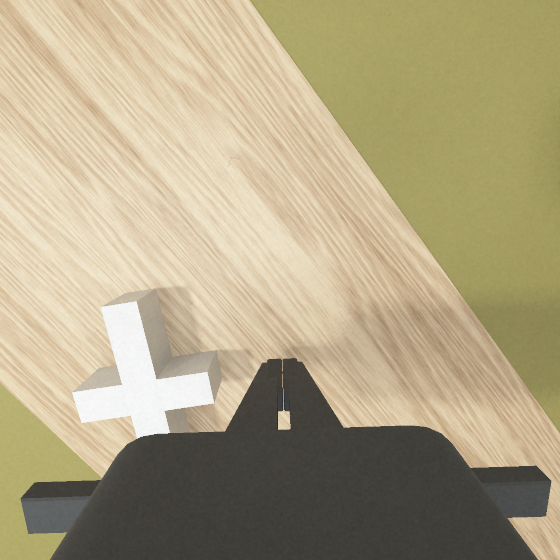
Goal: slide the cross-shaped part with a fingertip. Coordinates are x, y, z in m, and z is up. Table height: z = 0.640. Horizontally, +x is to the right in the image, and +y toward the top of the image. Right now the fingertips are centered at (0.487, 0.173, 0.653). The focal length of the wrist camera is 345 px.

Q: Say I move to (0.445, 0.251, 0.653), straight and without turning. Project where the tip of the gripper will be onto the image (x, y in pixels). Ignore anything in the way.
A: (180, 192)

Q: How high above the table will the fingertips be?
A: 0.013 m

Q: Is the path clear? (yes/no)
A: yes

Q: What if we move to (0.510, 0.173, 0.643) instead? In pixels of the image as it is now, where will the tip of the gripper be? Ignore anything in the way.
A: (328, 356)

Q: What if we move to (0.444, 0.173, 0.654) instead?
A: (188, 367)

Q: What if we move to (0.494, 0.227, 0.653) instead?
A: (299, 250)
